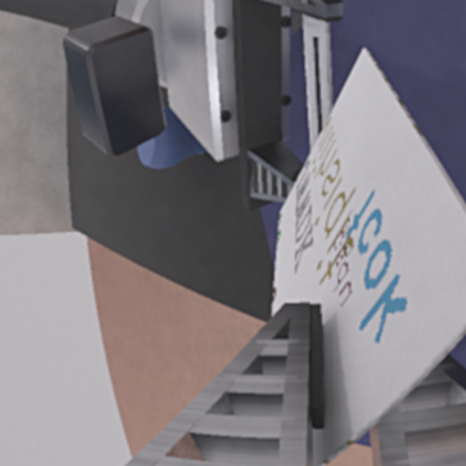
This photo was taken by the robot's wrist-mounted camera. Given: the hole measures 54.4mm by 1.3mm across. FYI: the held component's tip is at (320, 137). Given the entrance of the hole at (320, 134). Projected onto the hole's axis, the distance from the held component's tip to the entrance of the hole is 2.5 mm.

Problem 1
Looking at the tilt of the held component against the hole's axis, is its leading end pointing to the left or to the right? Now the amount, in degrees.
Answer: left, 2°

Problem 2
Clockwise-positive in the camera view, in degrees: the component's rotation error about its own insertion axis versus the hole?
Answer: 28°

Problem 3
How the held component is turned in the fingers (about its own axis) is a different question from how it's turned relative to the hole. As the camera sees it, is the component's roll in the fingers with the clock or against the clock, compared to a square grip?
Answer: with the clock

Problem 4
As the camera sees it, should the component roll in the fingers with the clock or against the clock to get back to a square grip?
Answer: against the clock
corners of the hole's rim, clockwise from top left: (313, 40), (318, 40), (326, 213), (322, 213)
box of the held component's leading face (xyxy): [281, 52, 364, 210]
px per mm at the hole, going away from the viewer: 3.3
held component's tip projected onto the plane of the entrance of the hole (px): (320, 133)
